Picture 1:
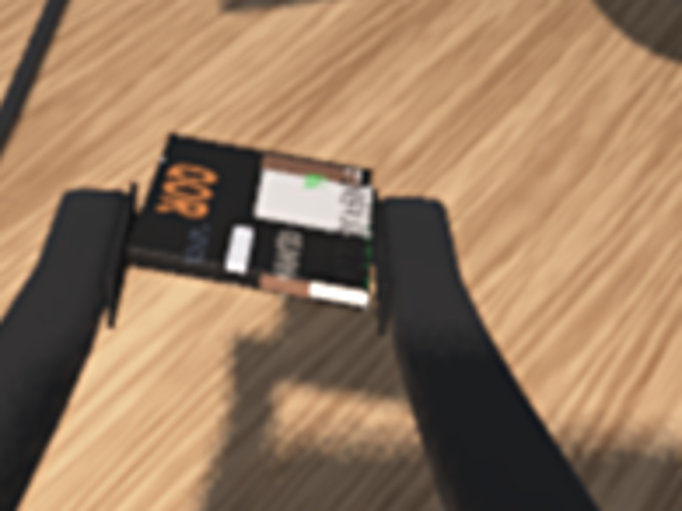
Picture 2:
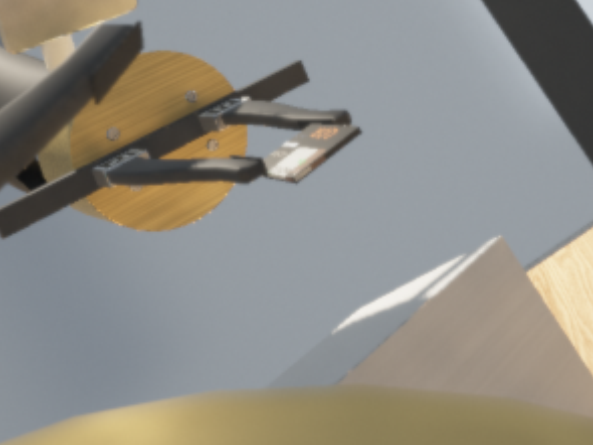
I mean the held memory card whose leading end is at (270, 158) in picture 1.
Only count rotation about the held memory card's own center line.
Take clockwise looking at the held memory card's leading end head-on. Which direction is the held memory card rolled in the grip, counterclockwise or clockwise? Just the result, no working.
counterclockwise
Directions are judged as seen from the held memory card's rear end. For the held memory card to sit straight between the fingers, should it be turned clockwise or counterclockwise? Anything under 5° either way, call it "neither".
counterclockwise
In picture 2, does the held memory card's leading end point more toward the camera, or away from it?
toward
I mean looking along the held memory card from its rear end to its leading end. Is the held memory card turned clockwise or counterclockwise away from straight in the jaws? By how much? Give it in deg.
8.3° clockwise
